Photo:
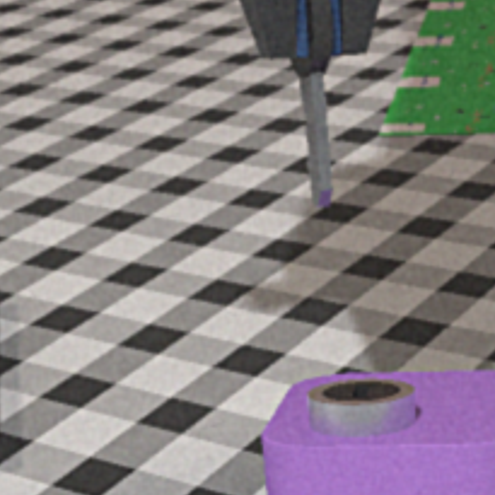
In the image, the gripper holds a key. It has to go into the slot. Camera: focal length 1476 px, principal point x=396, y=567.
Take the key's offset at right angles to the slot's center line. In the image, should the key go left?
No
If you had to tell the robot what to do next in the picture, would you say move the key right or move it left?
I'd say move it right.
